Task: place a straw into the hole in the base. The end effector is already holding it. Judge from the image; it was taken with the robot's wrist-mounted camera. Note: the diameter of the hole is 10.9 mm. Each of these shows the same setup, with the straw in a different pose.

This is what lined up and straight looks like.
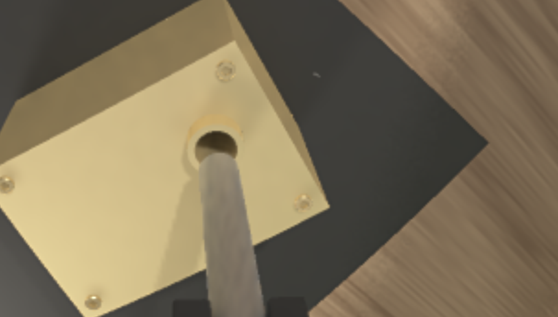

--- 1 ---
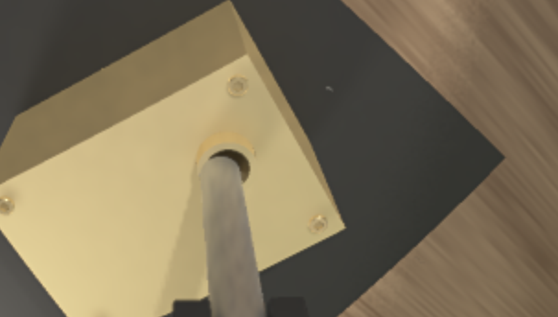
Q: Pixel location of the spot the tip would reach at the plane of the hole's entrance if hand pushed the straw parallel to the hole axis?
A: [220, 174]

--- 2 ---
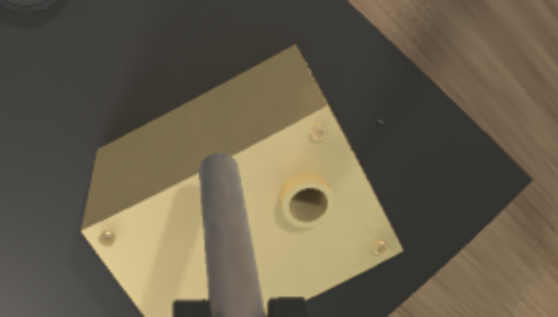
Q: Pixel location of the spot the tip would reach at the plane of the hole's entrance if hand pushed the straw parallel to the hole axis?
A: [214, 137]

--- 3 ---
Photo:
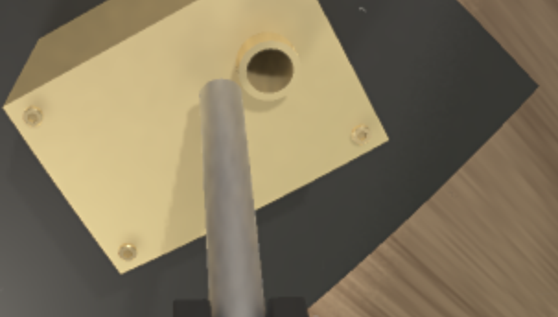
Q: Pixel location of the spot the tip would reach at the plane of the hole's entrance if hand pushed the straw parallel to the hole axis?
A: [219, 88]

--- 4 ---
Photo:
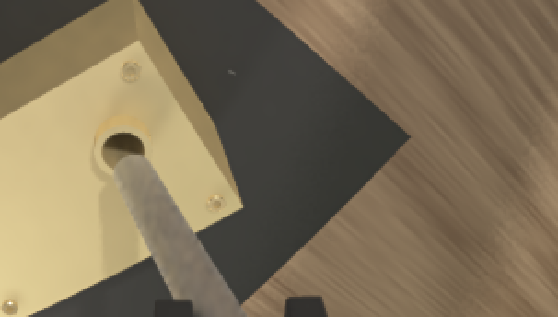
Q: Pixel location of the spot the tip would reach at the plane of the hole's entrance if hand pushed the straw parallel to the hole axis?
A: [131, 151]

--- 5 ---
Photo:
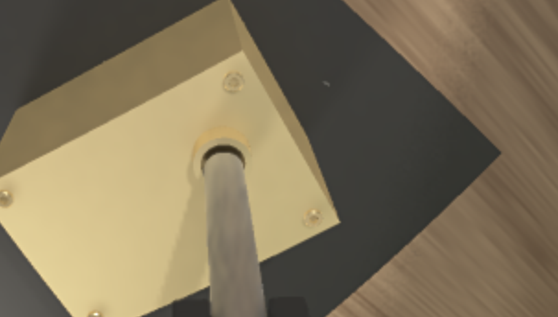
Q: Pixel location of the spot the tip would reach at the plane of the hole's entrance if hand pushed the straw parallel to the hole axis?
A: [222, 164]

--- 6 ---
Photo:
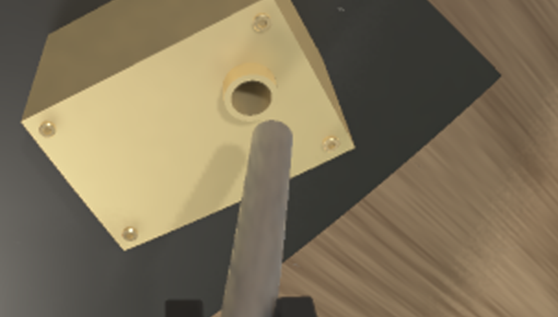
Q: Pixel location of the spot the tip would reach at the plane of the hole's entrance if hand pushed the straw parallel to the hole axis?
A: [261, 83]
